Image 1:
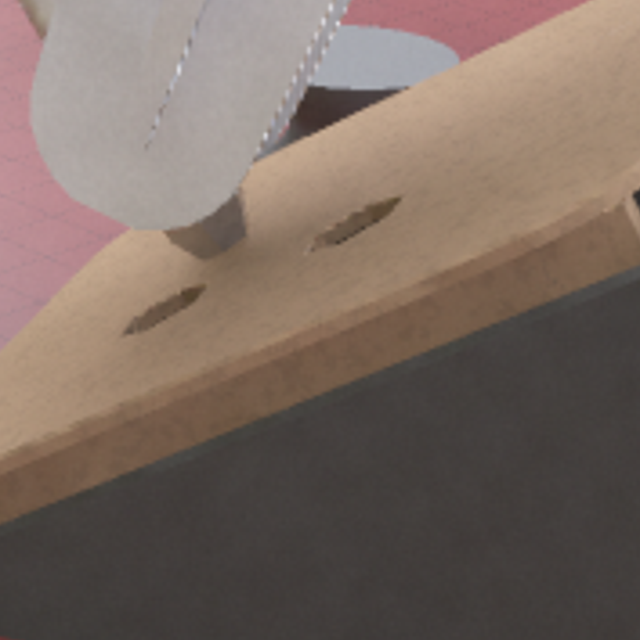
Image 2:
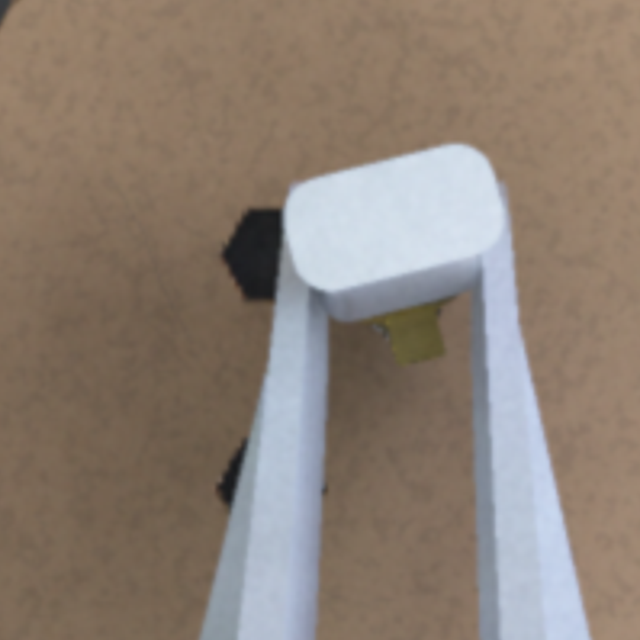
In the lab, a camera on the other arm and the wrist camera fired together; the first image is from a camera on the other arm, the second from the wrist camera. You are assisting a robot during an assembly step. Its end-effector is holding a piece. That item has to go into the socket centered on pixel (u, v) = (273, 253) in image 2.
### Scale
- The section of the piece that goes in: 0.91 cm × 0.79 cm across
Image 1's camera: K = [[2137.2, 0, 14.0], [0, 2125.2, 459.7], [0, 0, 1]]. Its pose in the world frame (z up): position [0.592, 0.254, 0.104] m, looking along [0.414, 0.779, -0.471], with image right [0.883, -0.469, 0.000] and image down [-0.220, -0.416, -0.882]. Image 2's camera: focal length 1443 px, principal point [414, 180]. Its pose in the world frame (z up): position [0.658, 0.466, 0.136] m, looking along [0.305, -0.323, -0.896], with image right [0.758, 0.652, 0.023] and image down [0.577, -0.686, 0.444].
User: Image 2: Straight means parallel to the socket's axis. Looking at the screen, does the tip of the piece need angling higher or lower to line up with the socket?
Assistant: Higher
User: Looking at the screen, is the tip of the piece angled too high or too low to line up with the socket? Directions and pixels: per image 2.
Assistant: Too low
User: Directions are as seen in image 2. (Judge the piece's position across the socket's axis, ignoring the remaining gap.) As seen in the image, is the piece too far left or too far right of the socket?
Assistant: Too far right
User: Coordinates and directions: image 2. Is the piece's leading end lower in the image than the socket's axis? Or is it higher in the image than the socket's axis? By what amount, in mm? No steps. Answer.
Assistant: 3.6 mm lower
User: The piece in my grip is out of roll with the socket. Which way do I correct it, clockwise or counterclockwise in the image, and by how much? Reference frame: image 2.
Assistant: Clockwise, by 14°.
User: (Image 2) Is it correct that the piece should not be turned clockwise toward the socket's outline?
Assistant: No
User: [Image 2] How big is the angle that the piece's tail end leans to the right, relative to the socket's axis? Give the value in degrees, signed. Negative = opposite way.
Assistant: -2
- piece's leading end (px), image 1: [226, 244]
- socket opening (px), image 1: [163, 309]
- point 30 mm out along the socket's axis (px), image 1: [3, 32]
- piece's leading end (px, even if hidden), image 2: [401, 293]
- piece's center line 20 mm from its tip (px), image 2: [398, 266]
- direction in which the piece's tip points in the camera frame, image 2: [0.00, 0.18, 0.98]
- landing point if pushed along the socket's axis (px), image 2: [400, 293]
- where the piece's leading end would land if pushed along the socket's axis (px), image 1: [230, 252]
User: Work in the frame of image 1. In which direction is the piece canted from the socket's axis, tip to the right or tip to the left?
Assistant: right
